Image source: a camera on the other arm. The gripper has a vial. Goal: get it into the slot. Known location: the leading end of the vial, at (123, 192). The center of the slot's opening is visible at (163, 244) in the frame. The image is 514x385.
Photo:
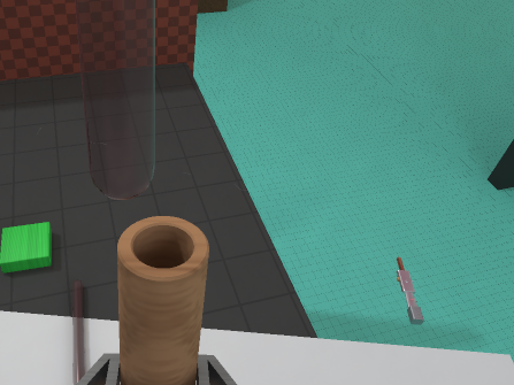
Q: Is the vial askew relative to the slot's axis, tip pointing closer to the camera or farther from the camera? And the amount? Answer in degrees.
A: Farther, 1°
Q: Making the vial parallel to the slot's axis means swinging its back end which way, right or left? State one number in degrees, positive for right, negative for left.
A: 1
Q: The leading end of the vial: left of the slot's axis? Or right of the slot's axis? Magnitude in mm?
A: Left, 6.0 mm
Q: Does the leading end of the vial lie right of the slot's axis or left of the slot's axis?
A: Left
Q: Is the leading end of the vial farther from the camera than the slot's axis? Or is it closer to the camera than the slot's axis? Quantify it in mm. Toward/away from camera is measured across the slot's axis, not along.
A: Closer, 7.9 mm
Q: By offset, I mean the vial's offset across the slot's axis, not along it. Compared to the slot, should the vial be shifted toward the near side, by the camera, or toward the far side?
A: Toward the far side, 7.9 mm.
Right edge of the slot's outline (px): (194, 243)
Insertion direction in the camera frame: [-0.06, 0.87, 0.49]
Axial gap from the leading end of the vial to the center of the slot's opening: 16.6 mm
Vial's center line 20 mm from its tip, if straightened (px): (121, 48)
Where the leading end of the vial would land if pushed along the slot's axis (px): (124, 281)
